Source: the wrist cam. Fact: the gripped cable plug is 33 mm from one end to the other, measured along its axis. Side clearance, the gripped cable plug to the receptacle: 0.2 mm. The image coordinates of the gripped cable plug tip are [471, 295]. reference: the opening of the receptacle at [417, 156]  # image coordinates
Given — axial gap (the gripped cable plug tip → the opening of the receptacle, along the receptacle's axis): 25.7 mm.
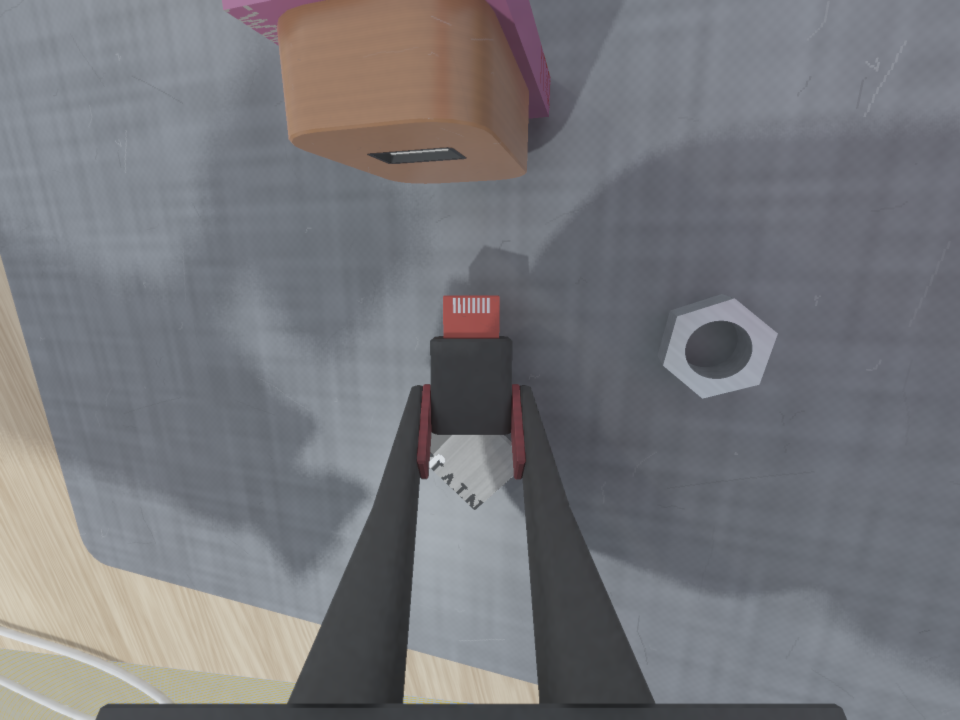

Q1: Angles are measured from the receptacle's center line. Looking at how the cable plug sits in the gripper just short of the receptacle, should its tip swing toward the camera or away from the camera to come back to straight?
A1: Its tip should swing 7° toward the camera.
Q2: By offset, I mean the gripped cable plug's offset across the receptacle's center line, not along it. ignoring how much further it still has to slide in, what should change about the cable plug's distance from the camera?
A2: make it closer
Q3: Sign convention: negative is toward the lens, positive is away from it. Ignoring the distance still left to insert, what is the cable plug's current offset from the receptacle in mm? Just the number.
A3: 23.6
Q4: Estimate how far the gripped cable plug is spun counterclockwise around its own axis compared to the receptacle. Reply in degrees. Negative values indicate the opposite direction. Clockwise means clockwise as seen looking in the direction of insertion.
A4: -16
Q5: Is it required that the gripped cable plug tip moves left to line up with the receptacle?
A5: yes
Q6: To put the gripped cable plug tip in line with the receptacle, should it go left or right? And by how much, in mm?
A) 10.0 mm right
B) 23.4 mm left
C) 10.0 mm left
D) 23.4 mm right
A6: C
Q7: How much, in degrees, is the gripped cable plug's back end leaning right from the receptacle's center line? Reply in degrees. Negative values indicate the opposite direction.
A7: -1
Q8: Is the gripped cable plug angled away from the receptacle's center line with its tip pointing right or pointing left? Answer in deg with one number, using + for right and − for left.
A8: 1
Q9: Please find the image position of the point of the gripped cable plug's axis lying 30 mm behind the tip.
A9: [471, 417]
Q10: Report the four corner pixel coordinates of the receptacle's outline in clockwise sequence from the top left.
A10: [371, 154], [448, 148], [462, 158], [391, 163]
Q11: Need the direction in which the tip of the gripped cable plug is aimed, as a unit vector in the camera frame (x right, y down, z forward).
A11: [0.00, -0.99, -0.14]
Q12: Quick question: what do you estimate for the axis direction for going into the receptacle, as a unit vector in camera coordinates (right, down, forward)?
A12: [-0.01, -0.97, -0.26]
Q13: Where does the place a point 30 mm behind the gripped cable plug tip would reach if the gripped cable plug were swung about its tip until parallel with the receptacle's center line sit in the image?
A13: [471, 413]
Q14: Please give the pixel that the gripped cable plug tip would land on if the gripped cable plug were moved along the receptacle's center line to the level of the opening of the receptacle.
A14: [470, 180]
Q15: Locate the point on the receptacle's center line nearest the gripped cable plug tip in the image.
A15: [423, 308]
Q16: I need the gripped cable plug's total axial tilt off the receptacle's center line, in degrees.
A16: 7°
